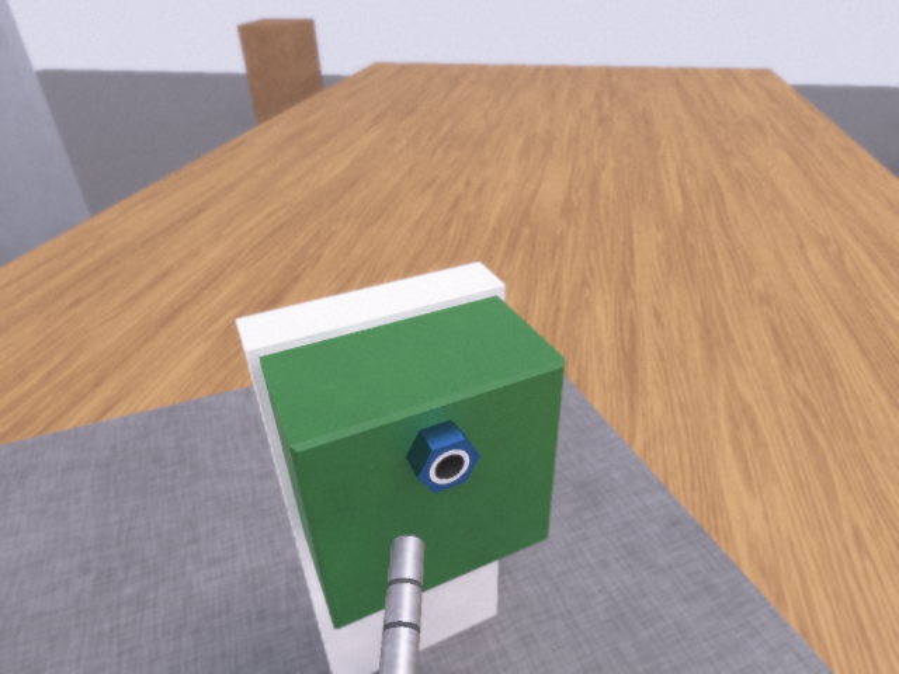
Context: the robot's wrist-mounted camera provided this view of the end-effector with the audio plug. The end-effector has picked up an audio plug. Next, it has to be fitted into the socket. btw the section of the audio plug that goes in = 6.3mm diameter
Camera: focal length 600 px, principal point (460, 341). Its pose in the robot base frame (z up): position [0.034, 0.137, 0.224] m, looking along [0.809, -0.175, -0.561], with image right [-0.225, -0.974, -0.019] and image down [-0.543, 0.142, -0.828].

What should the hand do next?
Tilt the audio plug's tail end 27° to the right, pivoting on its tip. Move the audio plug 13.9 mm to the right and 2.2 mm nearer to the camera. Then push it straight in.

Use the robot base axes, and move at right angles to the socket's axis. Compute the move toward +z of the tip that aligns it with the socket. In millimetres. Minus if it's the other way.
6.0

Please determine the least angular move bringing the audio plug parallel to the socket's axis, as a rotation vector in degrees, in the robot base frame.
[-2, 7, 26]

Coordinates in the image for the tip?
(408, 540)

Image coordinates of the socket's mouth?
(449, 466)

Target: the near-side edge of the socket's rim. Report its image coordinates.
(444, 457)

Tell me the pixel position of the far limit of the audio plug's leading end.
(412, 546)

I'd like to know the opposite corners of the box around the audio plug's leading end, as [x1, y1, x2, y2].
[396, 534, 419, 546]

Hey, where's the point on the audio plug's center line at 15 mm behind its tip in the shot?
(402, 620)

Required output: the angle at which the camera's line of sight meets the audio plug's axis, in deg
60

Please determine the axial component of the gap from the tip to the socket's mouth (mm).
8.4

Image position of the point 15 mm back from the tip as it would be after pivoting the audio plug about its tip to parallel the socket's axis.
(440, 606)

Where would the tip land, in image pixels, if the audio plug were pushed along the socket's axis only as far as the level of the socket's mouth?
(393, 509)
